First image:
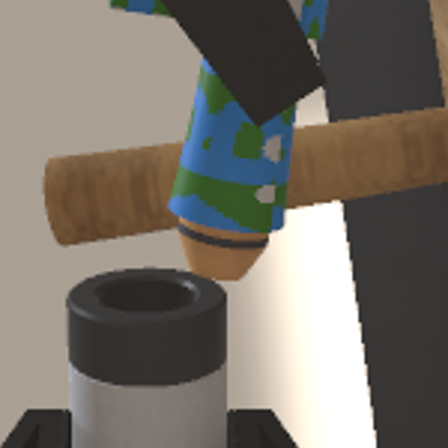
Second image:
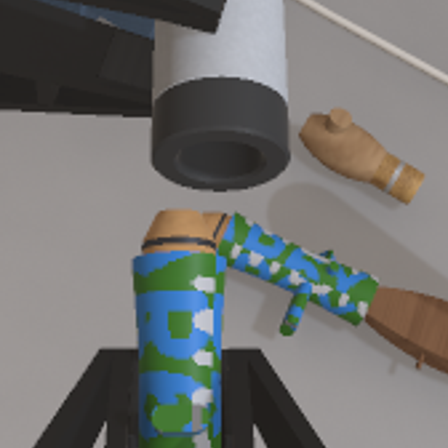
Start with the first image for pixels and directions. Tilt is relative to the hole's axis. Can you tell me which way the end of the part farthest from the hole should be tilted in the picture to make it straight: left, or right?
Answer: Left
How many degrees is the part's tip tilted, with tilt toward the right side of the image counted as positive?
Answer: -10°
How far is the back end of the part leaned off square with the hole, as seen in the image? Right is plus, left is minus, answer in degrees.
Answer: 10°
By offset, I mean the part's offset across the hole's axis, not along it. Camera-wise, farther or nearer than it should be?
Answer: Nearer
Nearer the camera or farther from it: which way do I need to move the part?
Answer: Farther from it.
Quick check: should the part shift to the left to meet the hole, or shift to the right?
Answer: It should shift to the left.
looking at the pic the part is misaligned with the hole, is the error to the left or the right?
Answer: to the right
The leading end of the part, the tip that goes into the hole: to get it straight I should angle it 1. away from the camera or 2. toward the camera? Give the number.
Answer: 1
